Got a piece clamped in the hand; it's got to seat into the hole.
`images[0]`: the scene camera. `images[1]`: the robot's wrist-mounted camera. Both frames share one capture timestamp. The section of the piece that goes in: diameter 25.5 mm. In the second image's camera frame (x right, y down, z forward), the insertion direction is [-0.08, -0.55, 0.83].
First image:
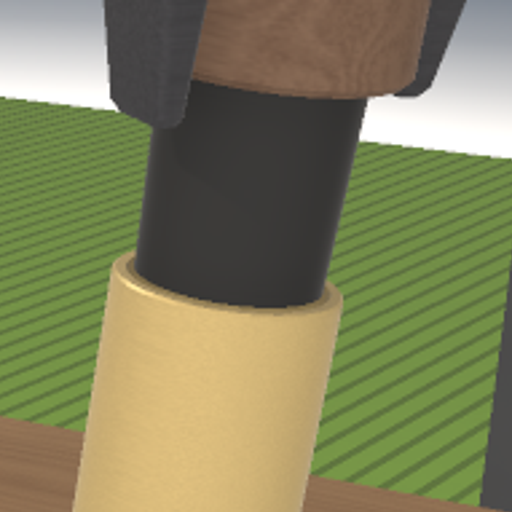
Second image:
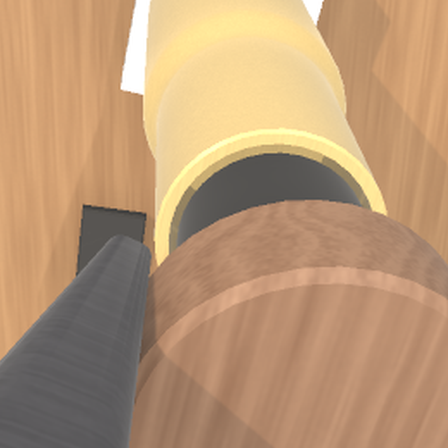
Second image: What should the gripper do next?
It's lined up and straight, so push it straight in.
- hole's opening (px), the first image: (227, 279)
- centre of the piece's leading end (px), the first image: (228, 278)
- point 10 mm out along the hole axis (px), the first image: (242, 202)
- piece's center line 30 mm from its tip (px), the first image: (271, 39)
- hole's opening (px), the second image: (272, 244)
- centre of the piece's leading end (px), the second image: (272, 245)
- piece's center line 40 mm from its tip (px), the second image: (313, 435)
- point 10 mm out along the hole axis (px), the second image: (280, 281)
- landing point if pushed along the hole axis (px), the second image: (272, 244)
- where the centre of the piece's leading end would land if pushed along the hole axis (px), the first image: (227, 279)
